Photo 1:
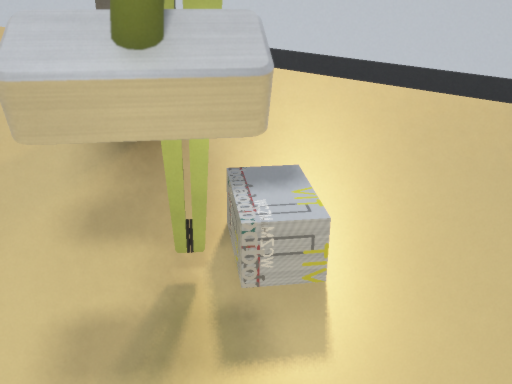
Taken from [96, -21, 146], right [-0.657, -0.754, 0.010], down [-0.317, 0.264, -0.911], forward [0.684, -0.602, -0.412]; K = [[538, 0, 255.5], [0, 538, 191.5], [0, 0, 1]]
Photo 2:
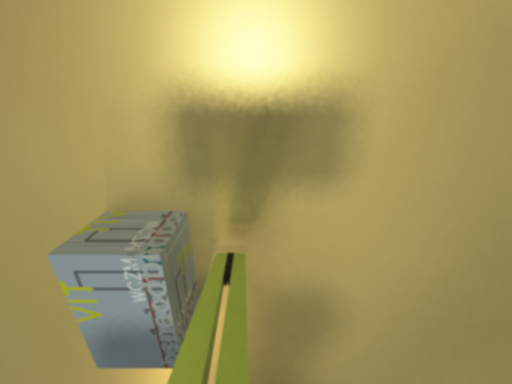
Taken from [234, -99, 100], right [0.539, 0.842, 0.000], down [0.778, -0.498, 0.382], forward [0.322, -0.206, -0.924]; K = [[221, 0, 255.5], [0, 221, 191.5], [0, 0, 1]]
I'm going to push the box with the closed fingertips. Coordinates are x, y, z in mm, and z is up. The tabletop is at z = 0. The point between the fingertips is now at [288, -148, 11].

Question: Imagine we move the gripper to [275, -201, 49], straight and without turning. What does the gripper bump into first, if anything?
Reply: The box

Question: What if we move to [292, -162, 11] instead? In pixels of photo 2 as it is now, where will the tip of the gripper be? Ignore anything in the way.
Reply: [212, 273]
